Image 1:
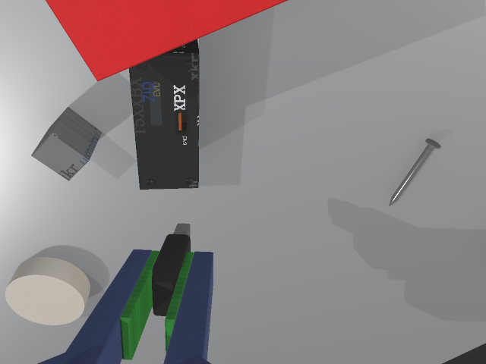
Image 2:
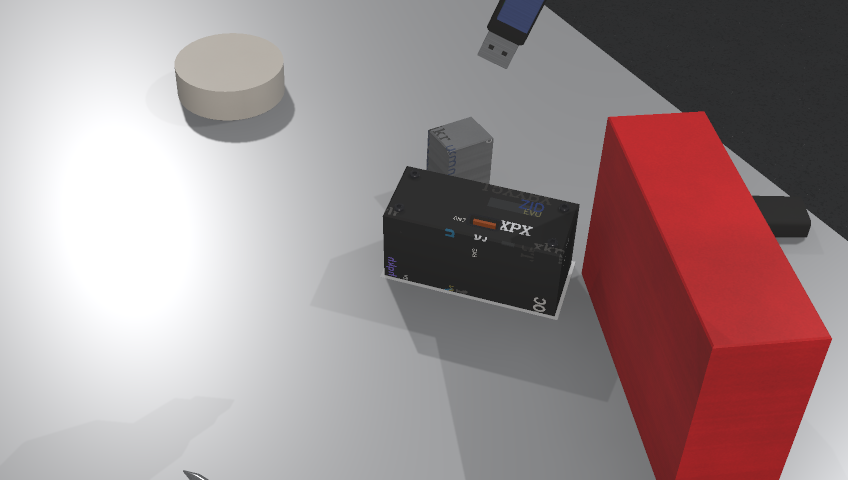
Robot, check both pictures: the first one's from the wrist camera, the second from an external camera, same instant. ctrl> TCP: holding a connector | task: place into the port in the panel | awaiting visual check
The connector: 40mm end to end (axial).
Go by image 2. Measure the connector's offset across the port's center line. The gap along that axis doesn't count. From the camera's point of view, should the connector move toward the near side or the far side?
Toward the near side.

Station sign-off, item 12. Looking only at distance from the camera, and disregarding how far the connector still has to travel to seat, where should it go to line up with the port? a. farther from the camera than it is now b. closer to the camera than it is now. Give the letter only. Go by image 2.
b

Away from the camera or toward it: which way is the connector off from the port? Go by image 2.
away

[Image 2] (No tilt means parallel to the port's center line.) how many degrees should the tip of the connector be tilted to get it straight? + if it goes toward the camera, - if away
-5.1°

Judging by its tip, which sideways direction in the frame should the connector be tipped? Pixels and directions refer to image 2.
Right
